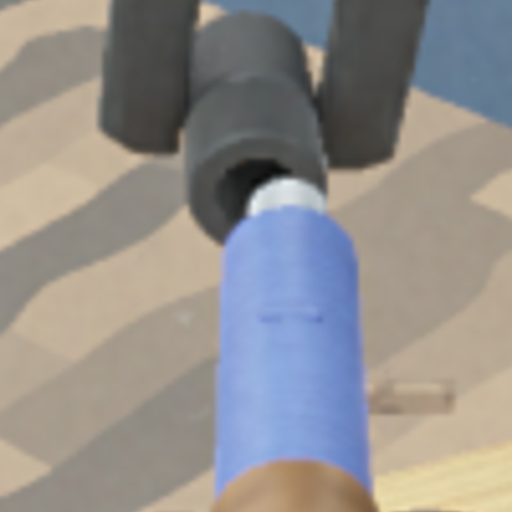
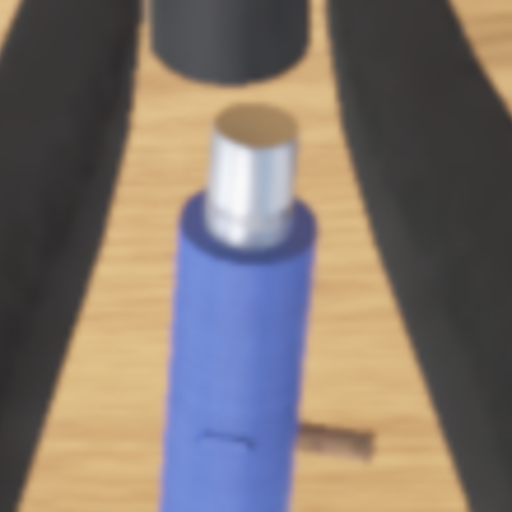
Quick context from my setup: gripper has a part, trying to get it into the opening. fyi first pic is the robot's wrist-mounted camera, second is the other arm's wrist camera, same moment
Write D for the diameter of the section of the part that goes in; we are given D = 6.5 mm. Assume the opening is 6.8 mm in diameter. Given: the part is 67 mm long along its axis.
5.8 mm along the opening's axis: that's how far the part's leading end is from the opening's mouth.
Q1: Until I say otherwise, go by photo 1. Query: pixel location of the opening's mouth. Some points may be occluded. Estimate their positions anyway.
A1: [257, 195]

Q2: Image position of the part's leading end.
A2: [288, 214]

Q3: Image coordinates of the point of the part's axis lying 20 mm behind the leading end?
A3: [291, 342]

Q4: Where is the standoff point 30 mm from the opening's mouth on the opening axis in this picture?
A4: [279, 406]

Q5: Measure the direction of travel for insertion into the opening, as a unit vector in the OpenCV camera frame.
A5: [-0.08, -0.61, 0.79]

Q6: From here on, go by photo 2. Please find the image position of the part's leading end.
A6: [256, 125]

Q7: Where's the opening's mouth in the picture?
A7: [229, 44]

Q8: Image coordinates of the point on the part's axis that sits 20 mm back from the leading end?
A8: [238, 345]

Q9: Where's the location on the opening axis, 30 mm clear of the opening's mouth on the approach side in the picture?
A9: [227, 362]

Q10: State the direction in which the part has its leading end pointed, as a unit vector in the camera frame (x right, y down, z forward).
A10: [0.06, -0.91, -0.41]

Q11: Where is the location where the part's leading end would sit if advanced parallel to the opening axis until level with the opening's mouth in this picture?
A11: [257, 58]

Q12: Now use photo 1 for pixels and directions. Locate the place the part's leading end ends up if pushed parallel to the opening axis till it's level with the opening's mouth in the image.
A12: [284, 178]

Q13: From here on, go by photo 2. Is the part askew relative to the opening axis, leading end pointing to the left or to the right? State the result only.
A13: Right

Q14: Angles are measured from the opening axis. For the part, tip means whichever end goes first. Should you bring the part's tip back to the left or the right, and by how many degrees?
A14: The left, 3°

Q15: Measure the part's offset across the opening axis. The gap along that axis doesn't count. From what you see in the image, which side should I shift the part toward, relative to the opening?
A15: The left

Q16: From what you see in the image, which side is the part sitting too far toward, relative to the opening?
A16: The right

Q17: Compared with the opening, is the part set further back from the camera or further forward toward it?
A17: Further forward

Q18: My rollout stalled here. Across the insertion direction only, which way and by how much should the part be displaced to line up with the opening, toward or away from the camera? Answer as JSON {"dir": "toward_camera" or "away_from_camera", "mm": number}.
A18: {"dir": "away_from_camera", "mm": 2}

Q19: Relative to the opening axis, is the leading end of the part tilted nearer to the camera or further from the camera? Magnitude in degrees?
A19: 3 deg further

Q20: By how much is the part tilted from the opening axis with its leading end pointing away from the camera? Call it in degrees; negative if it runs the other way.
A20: 3

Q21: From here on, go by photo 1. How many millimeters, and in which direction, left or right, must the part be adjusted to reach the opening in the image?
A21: 2 mm, left
